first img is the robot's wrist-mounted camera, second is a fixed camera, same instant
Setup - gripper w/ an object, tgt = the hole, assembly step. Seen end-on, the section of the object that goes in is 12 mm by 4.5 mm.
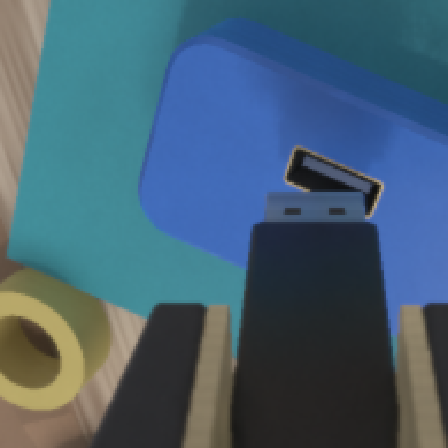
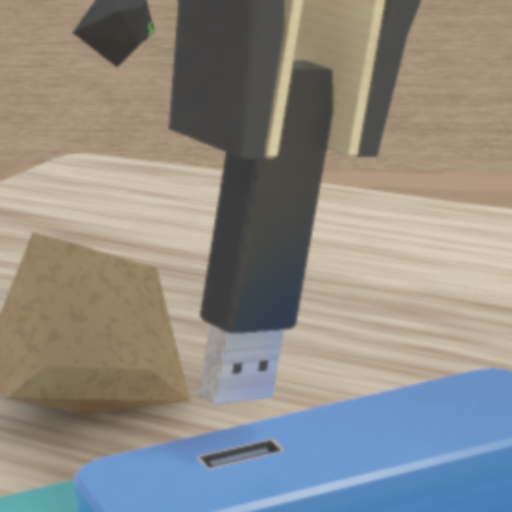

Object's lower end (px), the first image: (314, 208)
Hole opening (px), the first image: (333, 182)
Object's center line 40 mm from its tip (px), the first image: (314, 394)
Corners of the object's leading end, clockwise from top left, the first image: (265, 191), (363, 191), (362, 224), (267, 224)
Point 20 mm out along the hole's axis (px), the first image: (293, 235)
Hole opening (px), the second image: (240, 454)
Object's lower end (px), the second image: (235, 396)
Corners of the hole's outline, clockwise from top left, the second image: (198, 457), (271, 439), (282, 451), (209, 468)
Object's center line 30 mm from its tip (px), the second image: (266, 211)
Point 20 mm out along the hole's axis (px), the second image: (229, 337)
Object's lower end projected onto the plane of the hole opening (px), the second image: (241, 454)
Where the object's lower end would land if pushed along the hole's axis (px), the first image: (333, 183)
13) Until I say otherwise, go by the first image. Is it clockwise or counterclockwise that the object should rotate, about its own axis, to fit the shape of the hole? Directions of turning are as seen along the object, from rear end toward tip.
Clockwise
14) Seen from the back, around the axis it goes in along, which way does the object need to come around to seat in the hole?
Clockwise
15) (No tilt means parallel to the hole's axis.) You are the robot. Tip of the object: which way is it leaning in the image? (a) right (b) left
b
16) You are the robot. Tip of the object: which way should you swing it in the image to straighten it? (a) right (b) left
a
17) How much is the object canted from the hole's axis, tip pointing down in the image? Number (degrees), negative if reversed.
-5
